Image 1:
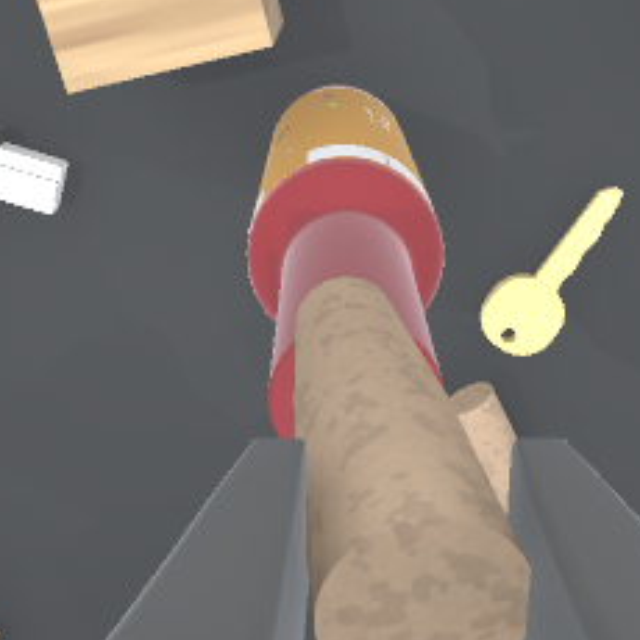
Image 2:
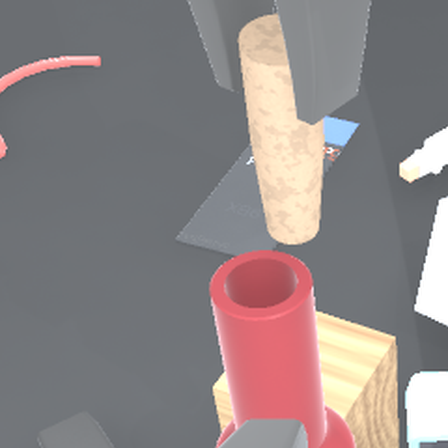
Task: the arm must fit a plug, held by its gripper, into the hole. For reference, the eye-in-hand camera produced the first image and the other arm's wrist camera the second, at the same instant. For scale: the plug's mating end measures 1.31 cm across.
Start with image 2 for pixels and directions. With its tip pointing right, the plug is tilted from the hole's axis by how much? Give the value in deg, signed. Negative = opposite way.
-2
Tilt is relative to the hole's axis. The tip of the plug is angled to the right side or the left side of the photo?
It is angled to the left side.
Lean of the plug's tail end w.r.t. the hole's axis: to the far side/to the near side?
Near side
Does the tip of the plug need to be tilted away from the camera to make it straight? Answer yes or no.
no
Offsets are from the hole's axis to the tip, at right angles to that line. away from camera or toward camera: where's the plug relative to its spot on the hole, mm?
away from camera, 9 mm
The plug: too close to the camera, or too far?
Too far
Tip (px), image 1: (345, 323)
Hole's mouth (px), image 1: (356, 401)
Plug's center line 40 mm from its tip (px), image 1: (414, 569)
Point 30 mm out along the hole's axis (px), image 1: (367, 556)
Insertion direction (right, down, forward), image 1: [-0.04, -0.39, 0.92]
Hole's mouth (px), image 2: (261, 282)
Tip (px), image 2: (293, 225)
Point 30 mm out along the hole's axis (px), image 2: (243, 158)
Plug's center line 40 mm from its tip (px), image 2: (282, 60)
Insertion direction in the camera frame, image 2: [-0.05, 0.69, 0.72]
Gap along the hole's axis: 6 mm
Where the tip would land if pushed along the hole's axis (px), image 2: (295, 248)
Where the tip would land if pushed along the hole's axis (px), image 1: (344, 303)
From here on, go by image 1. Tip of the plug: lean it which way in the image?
Right
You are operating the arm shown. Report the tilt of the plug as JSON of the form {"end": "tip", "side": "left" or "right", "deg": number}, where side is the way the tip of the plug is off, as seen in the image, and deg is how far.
{"end": "tip", "side": "left", "deg": 5}
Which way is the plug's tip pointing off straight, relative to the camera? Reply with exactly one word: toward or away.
toward
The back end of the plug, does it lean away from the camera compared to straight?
Yes
